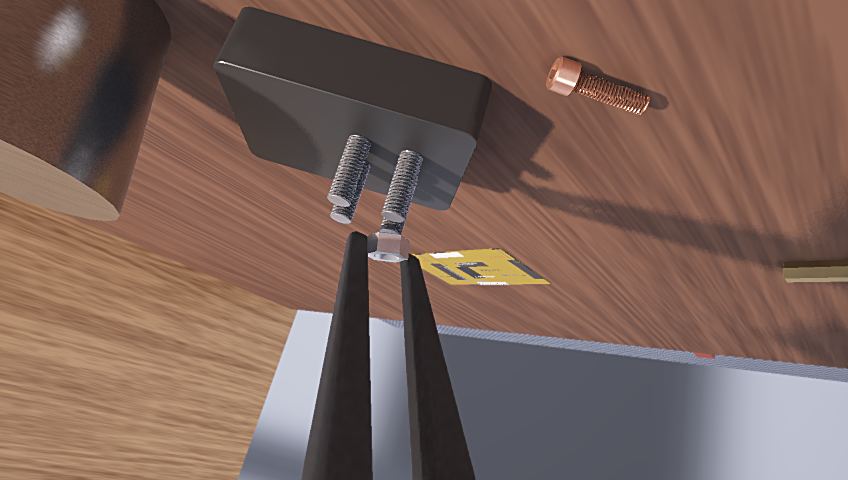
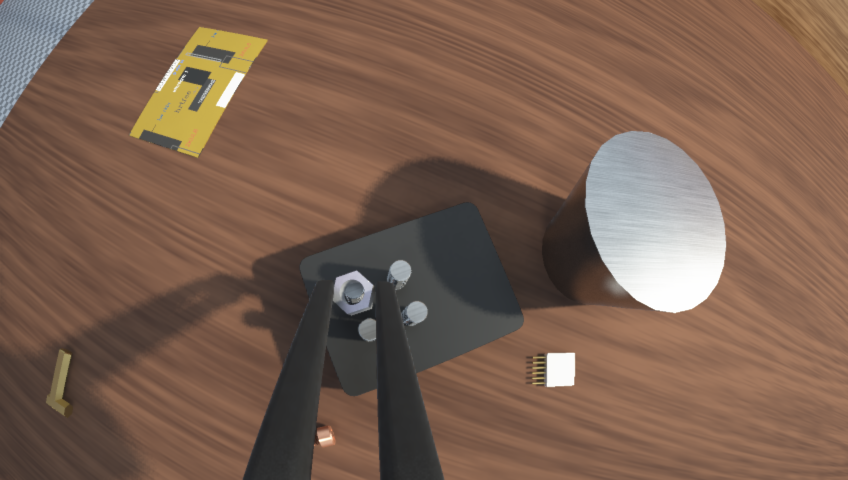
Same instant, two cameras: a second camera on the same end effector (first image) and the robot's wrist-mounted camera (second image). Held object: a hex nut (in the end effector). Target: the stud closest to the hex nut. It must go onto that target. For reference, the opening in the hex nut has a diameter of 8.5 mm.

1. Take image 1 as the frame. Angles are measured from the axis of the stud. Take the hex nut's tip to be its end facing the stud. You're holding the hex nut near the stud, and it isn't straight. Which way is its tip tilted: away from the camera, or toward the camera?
toward
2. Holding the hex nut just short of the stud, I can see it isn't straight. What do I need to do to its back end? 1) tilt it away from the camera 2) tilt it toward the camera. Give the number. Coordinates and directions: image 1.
2
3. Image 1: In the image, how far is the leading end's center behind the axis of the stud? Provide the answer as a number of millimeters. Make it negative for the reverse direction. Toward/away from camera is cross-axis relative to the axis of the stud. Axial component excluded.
-3.2
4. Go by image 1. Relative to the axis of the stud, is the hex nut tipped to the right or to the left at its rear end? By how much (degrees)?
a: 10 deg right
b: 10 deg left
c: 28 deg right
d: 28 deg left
a
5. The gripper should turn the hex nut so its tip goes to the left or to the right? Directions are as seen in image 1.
So the tip goes to the right.
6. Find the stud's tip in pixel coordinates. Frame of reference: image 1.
(390, 233)
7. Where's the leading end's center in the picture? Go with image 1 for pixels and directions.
(388, 237)
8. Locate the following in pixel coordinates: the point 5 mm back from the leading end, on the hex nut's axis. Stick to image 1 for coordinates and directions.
(386, 251)
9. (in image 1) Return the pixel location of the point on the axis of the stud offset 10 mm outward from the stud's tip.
(381, 260)
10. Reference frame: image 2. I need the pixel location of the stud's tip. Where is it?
(353, 287)
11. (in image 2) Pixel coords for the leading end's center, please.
(356, 294)
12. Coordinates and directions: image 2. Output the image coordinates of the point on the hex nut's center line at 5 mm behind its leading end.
(353, 292)
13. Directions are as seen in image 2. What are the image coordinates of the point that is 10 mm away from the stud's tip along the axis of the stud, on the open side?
(352, 282)
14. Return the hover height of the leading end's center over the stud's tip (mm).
2.7 mm
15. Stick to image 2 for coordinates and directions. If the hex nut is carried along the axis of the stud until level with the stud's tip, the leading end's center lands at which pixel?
(356, 295)
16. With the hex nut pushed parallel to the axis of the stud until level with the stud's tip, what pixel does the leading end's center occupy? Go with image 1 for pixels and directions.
(390, 230)
